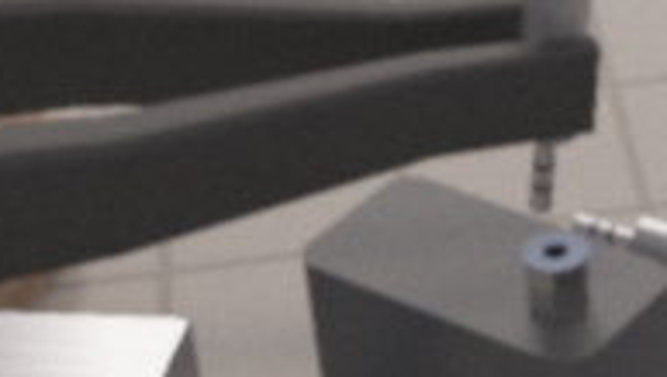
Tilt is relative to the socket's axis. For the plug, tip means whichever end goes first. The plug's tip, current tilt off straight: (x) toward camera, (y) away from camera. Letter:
x

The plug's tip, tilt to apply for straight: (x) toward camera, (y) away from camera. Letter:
y

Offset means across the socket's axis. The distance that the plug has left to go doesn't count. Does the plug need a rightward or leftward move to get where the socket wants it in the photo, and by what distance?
Rightward, 2 mm

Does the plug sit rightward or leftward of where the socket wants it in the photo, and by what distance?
Leftward, 2 mm

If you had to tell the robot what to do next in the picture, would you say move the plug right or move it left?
I'd say move it right.

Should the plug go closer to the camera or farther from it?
Farther

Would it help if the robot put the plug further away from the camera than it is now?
Yes

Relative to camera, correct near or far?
Far

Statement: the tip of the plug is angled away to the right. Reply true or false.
false

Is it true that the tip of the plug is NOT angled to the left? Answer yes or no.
no
